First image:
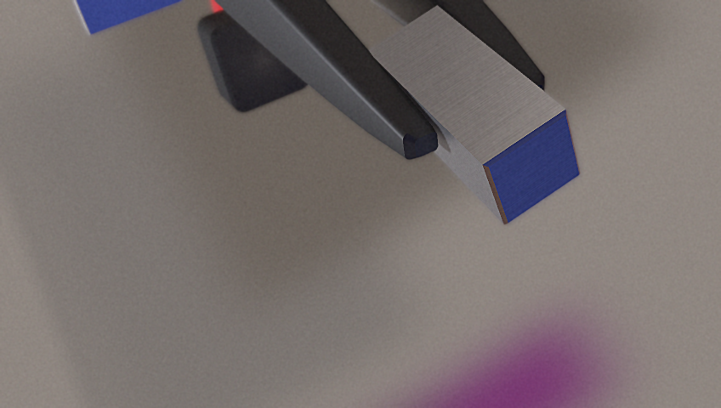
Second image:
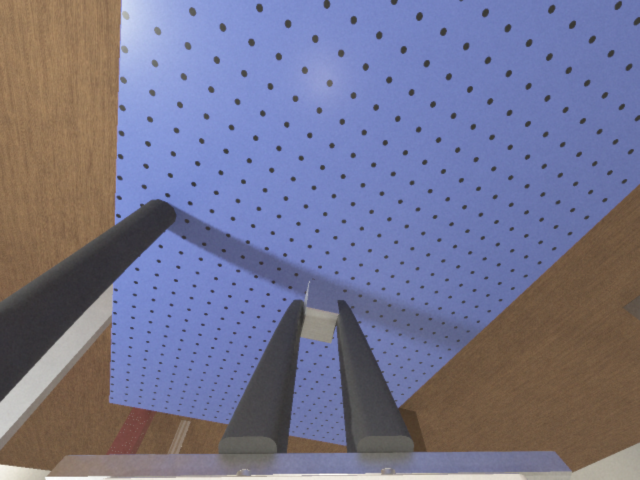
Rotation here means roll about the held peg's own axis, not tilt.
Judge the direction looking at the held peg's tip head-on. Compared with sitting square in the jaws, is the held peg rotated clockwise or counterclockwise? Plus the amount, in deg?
12.8° counterclockwise
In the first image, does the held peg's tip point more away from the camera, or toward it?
Toward
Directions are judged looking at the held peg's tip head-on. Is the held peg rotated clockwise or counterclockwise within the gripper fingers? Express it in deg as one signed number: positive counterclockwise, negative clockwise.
12.8
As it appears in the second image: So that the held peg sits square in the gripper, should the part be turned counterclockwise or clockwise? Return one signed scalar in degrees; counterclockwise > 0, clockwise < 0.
12.8
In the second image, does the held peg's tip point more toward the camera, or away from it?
Away
